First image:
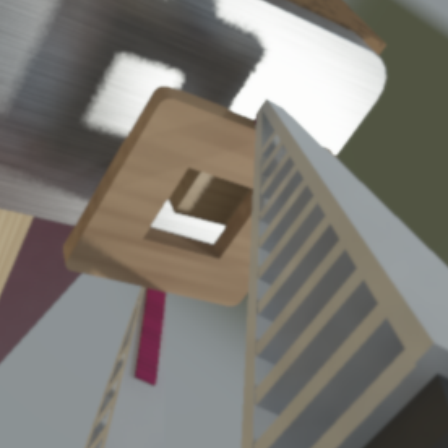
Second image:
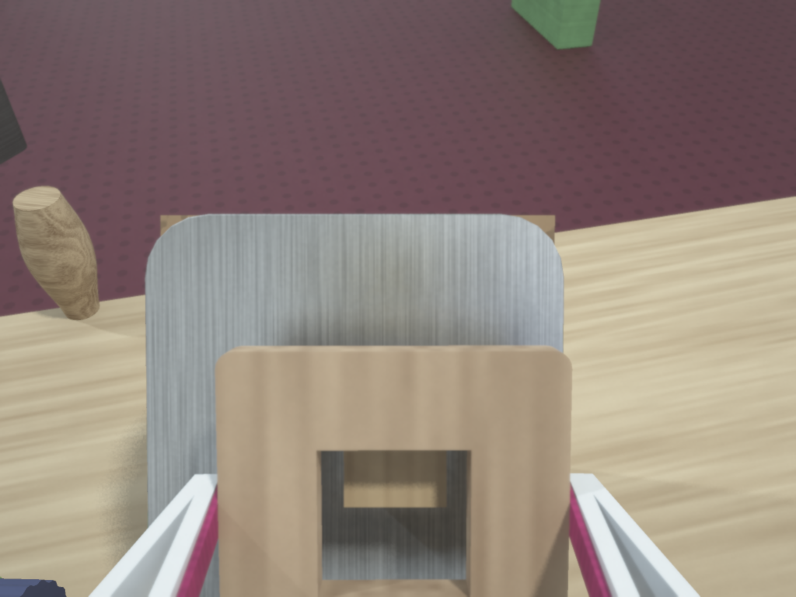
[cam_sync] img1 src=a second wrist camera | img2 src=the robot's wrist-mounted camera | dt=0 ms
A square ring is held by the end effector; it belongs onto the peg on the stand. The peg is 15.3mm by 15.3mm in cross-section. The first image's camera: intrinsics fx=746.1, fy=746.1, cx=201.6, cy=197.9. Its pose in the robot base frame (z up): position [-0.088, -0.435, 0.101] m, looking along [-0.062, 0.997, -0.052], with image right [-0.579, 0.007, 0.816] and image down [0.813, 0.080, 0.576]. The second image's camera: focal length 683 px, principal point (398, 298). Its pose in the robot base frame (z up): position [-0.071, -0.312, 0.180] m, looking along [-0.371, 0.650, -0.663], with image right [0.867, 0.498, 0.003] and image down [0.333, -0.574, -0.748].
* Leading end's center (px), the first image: (198, 200)
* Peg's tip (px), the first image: (216, 196)
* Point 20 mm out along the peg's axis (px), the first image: (245, 254)
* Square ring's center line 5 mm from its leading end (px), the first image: (204, 214)
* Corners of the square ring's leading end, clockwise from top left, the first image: (158, 80), (336, 149), (229, 292), (59, 251)
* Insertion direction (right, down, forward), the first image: [-0.30, -0.63, 0.71]
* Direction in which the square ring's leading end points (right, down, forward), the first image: [-0.25, -0.62, 0.74]
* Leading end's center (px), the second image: (394, 509)
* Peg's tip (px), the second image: (395, 456)
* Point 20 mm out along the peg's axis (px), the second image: (395, 498)
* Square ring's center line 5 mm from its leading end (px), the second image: (394, 523)
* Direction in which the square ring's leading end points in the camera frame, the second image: [-0.01, -0.08, 1.00]
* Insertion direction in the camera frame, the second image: [-0.01, -0.02, 1.00]
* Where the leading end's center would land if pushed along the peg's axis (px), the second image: (394, 500)
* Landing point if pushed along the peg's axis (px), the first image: (193, 189)
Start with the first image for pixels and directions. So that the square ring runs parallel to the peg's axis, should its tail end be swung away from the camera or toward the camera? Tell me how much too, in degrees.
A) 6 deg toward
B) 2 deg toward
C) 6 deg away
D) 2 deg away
D
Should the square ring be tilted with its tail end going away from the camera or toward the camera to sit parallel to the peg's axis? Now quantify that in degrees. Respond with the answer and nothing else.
2 deg away
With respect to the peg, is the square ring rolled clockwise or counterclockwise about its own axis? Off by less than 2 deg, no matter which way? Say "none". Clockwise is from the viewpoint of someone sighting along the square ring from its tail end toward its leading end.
none
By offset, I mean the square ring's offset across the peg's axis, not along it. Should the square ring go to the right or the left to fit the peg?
It should go to the right.
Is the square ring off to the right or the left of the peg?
It's off to the left.
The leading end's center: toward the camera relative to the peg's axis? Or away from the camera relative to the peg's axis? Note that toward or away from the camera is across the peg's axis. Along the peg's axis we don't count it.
Toward
